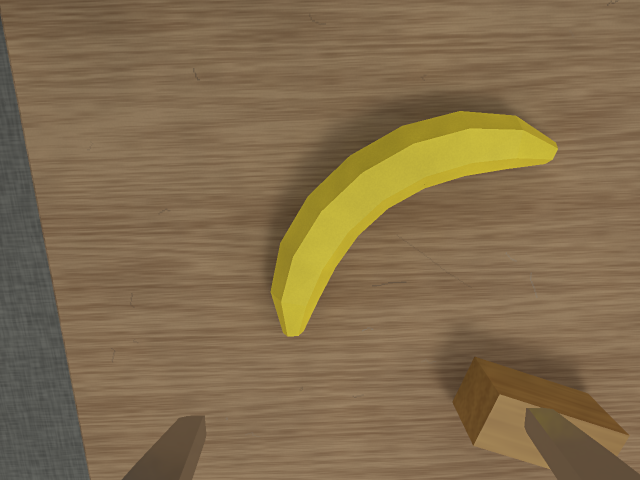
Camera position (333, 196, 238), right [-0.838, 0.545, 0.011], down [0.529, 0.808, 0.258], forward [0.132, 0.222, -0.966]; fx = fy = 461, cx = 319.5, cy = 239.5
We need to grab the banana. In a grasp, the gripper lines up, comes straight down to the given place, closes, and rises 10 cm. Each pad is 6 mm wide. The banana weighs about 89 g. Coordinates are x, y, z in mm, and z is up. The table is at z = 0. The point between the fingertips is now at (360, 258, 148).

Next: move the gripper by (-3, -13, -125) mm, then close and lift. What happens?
It slips out of the fingers as they lift.
